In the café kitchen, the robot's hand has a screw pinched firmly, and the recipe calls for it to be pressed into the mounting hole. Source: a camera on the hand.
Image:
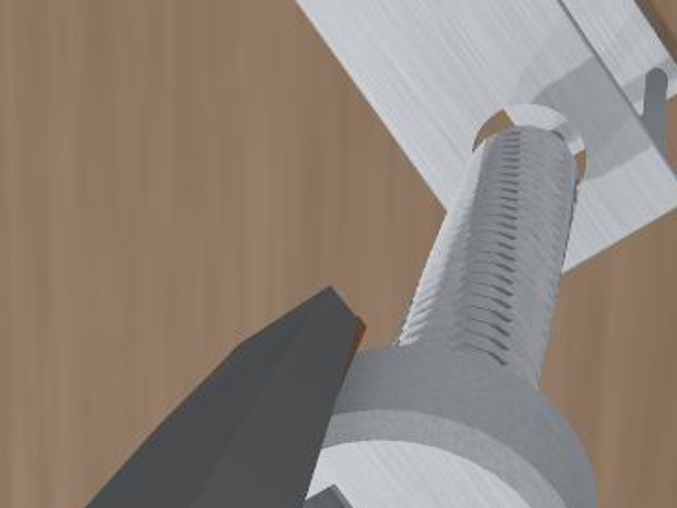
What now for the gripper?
It's lined up and straight, so guide it straight in.
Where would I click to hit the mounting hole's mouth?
[529, 158]
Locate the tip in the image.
[524, 176]
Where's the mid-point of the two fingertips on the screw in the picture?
[434, 481]
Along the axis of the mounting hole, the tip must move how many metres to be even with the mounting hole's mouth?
0.008 m
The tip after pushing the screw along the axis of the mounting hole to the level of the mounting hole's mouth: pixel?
[529, 160]
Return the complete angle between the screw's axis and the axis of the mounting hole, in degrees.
0
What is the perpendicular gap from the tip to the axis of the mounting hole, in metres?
0.000
